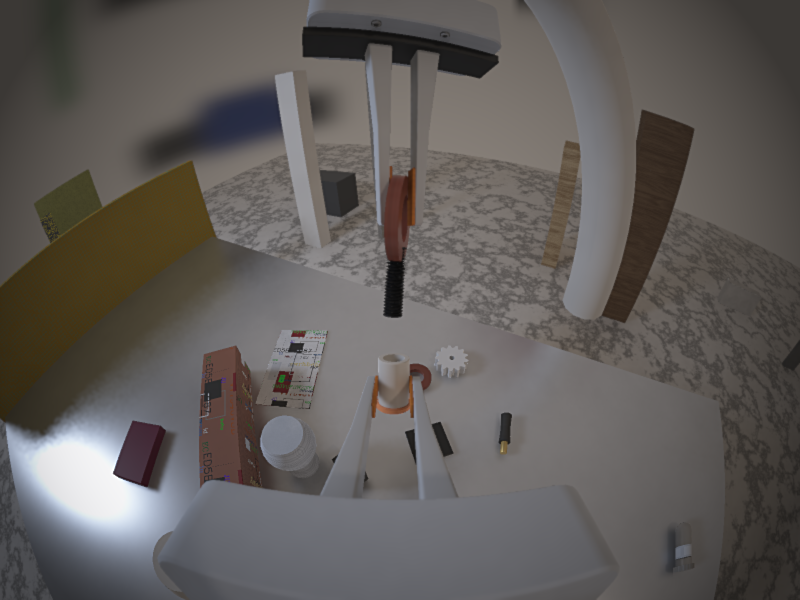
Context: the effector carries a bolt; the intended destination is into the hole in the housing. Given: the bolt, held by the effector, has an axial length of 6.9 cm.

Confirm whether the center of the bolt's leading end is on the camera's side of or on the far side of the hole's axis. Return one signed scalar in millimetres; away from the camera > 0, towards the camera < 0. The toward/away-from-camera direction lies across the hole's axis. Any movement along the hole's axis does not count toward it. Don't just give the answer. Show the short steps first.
Tip at (392, 315), hole at (393, 357)
Gap along the axis ≈ 21.3 mm
Pushed straight in, it lands at (392, 356)
Its miss has a component of 1.6 px away from the camera
Scale that way ≈ 0.68 px/mm
Offset = 1.6 / 0.68 = 2.4 mm
=> 2.4
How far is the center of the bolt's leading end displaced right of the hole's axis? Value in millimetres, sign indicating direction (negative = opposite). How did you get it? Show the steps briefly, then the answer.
Tip at (392, 315), hole at (393, 357)
Gap along the axis ≈ 21.3 mm
Pushed straight in, it lands at (392, 356)
Its miss has a component of 1.5 px left
Scale that way ≈ 1.97 px/mm
Offset = 1.5 / 1.97 = 0.8 mm
=> -0.8
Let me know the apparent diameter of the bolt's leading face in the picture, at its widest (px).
19 px
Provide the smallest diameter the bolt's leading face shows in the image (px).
4 px
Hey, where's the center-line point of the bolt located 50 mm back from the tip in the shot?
(399, 214)
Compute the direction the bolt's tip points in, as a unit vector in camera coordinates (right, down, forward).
[-0.07, 0.98, 0.17]
